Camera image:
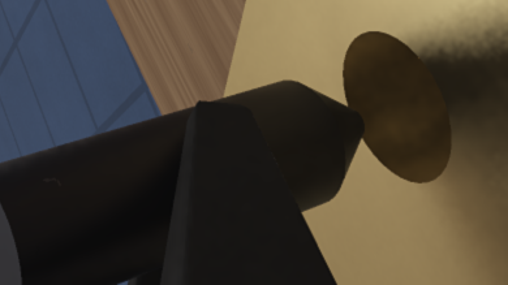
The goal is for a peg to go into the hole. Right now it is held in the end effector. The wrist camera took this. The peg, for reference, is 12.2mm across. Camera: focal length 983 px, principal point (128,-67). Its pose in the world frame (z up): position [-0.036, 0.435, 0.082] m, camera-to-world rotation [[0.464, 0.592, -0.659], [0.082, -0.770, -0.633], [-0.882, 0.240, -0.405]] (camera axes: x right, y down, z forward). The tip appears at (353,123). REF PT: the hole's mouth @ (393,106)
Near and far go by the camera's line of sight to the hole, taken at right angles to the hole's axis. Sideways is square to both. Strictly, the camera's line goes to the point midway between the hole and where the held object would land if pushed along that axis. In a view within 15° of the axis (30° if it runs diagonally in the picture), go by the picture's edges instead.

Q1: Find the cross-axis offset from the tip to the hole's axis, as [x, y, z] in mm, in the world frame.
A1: [3.4, 6.0, 0.0]

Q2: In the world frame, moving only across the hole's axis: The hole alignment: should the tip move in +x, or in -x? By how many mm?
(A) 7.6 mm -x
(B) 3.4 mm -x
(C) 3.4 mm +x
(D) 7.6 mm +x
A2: C

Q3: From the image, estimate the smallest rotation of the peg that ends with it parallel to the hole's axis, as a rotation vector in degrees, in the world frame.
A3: [9, -3, 0]

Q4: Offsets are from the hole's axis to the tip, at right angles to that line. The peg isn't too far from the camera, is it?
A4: Yes, it is.

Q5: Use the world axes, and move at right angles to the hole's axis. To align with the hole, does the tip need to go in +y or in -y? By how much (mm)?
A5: +y, 6.0 mm

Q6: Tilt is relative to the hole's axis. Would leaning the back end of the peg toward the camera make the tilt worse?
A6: Yes

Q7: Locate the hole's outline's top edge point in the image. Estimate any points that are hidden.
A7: (360,34)

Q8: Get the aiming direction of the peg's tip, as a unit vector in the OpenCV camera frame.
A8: [0.84, -0.14, 0.53]

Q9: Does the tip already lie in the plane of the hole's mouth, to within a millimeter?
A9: Yes

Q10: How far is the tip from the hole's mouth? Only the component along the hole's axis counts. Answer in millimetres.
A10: 0.4 mm

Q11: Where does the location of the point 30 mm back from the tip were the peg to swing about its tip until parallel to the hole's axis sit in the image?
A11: (85,231)
